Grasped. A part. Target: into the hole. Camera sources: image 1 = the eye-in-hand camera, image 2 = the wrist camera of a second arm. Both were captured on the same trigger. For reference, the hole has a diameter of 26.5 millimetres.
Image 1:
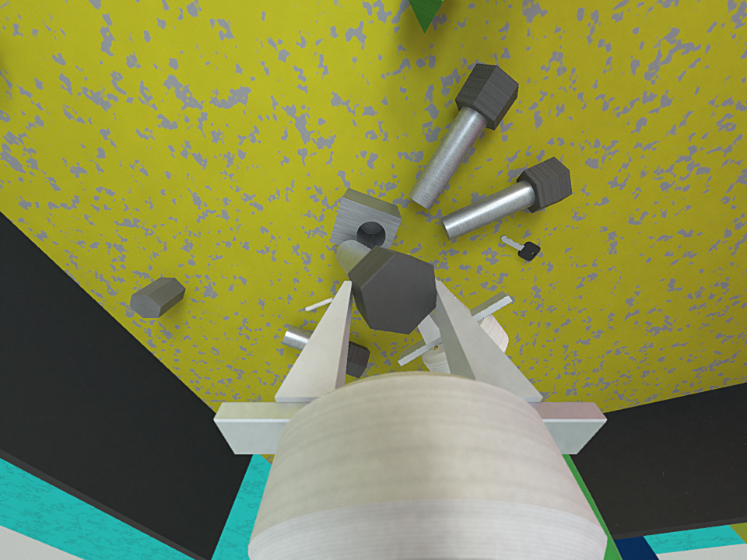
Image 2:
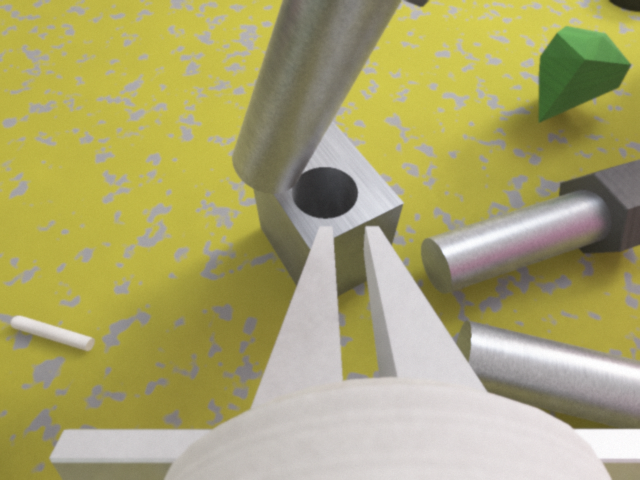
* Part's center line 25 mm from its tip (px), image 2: (287, 118)

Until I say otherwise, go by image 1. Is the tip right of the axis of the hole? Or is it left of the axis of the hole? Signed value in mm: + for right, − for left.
-15.4

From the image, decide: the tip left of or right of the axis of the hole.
Left
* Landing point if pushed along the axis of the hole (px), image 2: (270, 188)
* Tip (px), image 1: (350, 254)
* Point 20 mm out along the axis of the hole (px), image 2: (325, 156)

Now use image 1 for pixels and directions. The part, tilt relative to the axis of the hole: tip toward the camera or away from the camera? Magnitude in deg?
Away, 14 degrees

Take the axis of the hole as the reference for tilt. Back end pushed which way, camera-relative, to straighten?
Away from the camera.
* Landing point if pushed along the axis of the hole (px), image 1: (352, 249)
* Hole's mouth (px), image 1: (371, 235)
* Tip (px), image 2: (267, 164)
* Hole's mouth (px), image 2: (324, 191)
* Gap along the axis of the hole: 14.0 mm

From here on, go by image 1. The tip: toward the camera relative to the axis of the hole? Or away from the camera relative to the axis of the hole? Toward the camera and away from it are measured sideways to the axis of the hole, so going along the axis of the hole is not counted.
Away

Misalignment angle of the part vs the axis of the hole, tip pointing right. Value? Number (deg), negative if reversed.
-16
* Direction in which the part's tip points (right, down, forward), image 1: [-0.31, -0.29, 0.91]
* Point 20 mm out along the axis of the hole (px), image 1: (370, 243)
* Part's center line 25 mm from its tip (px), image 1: (357, 260)

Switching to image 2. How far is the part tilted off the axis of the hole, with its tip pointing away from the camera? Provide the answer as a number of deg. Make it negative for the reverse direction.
6
